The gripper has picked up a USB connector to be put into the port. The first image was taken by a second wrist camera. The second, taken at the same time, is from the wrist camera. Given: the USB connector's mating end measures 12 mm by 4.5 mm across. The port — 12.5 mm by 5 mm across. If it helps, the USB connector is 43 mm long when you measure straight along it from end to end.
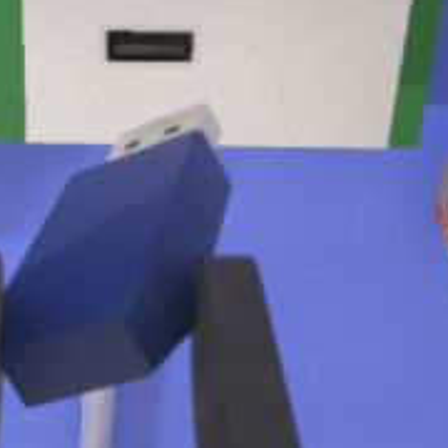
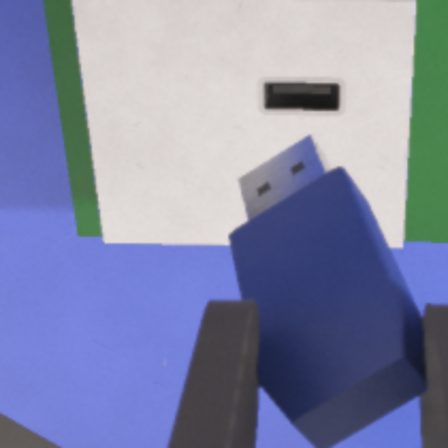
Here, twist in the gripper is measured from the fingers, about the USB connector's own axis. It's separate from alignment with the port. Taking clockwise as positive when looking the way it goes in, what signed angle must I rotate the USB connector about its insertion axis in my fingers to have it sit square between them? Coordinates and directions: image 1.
30°

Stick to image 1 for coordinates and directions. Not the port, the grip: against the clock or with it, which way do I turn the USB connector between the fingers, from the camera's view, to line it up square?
with

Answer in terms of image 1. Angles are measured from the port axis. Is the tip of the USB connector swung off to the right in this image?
Yes.

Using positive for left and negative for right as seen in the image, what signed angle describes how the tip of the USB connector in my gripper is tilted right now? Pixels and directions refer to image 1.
-14°

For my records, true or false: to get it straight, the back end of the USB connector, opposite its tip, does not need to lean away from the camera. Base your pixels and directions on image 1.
False

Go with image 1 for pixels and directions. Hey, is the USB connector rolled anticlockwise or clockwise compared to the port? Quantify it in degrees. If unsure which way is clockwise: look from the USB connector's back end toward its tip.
anticlockwise, 30°

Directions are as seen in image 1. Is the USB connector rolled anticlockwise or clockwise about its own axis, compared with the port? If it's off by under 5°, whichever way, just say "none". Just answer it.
anticlockwise

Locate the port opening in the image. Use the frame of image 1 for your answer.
(149, 46)

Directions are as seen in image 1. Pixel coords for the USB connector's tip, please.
(170, 132)

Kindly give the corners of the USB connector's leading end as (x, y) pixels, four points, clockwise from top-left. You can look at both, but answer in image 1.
(119, 132), (206, 99), (223, 131), (136, 163)

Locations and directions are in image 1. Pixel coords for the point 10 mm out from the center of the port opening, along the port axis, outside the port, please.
(152, 80)

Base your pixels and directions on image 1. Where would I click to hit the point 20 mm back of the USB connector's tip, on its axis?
(133, 219)

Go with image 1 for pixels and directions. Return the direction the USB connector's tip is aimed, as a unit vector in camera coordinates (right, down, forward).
[0.27, -0.35, 0.90]

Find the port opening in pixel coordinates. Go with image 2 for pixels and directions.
(301, 96)

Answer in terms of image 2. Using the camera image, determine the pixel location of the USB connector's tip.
(281, 166)

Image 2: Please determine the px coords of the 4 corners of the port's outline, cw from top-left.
(263, 81), (340, 82), (339, 110), (264, 109)

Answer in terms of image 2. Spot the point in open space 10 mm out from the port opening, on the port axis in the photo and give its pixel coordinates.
(298, 123)

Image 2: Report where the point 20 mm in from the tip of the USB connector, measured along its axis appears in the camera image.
(311, 257)

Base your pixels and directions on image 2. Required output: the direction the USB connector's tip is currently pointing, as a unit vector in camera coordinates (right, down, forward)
[-0.23, -0.48, 0.85]

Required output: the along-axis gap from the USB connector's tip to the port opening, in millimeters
23.1 mm

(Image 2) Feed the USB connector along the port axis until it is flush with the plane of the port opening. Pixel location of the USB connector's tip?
(291, 96)

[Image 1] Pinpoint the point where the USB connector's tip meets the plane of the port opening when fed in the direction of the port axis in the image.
(161, 46)

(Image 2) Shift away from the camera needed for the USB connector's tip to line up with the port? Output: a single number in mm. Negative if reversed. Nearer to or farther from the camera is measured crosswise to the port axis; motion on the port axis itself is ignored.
-0.3
